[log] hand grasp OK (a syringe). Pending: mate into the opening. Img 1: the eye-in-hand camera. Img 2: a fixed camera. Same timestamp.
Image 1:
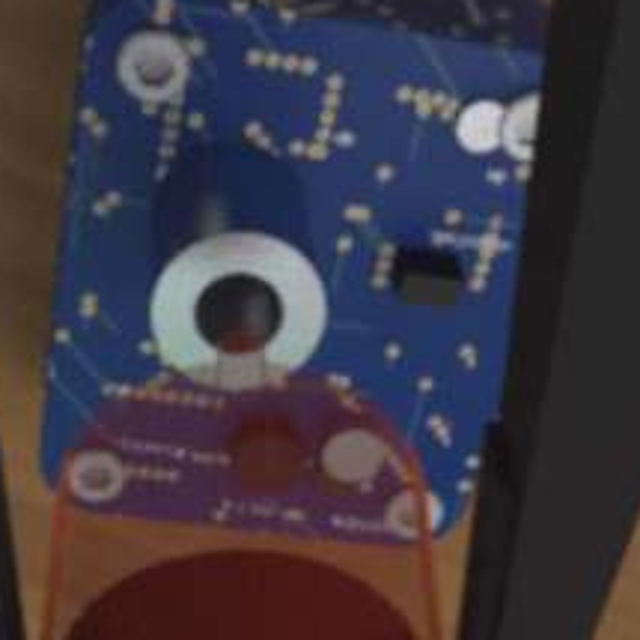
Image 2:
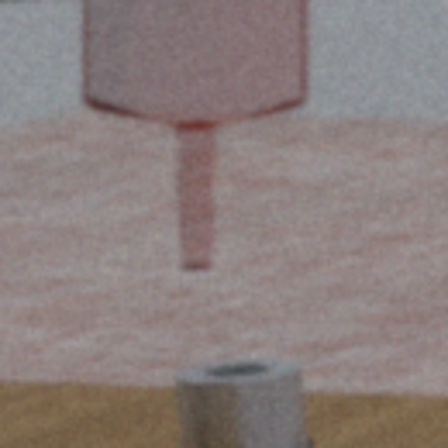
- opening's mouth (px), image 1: (238, 314)
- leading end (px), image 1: (241, 350)
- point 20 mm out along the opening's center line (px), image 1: (252, 462)
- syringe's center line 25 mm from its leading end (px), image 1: (241, 590)
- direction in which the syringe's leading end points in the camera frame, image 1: [0.00, -0.74, 0.67]
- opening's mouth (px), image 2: (238, 370)
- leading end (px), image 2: (196, 267)
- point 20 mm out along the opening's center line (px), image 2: (225, 184)
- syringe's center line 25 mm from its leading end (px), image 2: (195, 35)
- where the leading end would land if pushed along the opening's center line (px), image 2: (204, 373)
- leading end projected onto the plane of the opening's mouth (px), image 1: (233, 271)
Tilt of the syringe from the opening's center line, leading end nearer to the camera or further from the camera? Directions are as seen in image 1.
nearer
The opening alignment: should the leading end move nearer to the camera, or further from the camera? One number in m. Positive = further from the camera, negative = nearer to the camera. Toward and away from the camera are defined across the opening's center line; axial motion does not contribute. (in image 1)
0.0036
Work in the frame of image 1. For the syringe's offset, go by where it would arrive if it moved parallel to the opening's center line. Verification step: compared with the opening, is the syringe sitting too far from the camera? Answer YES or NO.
NO
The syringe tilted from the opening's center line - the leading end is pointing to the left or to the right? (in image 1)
right
